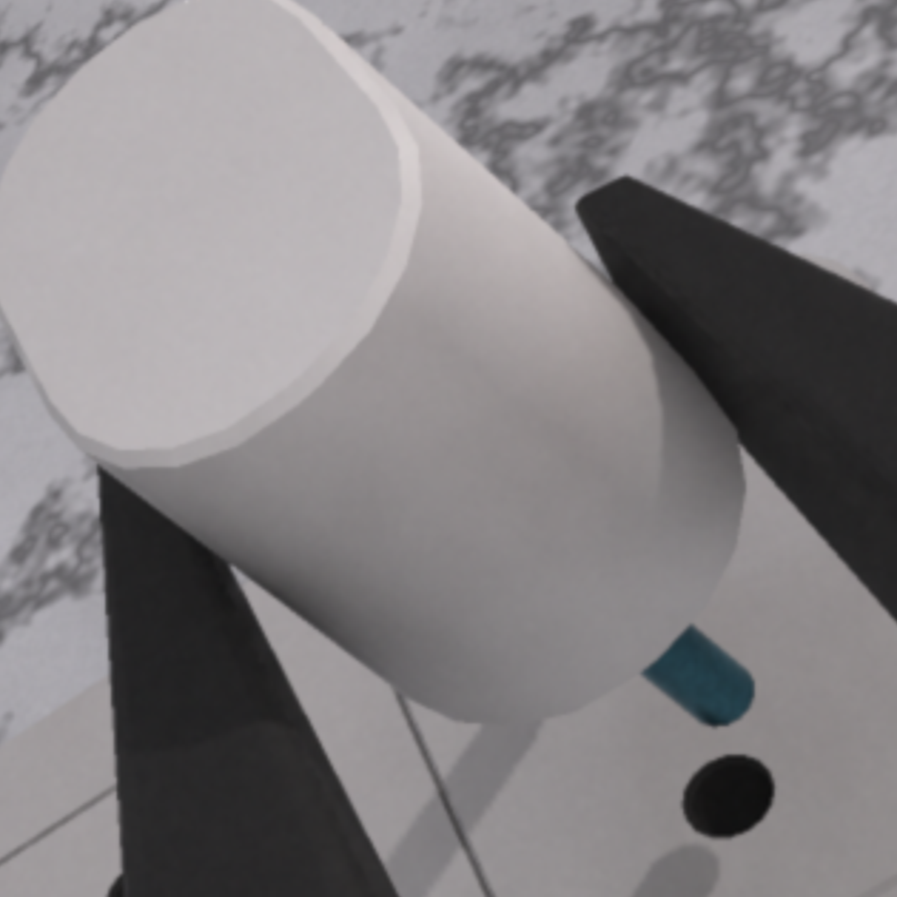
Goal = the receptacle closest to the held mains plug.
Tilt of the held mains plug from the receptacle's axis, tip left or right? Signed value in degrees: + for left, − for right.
-5.5
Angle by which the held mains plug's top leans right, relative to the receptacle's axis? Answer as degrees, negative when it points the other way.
-5.5
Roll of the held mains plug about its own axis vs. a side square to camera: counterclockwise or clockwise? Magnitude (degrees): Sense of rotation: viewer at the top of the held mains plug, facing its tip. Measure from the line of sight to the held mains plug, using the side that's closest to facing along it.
10.2 degrees clockwise
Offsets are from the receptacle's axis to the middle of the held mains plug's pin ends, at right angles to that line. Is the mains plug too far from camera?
Yes
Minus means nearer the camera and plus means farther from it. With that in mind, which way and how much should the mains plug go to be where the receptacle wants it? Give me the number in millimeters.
-0.7 mm
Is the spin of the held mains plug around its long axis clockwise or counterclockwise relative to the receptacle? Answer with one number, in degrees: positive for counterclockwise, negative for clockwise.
4.0
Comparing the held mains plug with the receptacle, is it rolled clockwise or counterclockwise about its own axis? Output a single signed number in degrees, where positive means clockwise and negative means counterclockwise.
-4.0
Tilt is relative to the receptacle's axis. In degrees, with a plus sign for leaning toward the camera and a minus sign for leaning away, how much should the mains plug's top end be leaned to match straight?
-7.5°
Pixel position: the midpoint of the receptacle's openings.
(665, 691)
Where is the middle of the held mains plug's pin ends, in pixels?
(641, 591)
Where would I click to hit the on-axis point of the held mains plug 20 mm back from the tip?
(454, 437)
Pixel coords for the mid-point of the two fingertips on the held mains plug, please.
(386, 369)
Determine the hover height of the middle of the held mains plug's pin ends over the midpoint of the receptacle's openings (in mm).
6.5
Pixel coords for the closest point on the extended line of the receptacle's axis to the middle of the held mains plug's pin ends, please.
(607, 630)
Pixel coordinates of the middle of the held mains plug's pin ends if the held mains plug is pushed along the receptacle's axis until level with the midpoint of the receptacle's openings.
(699, 653)
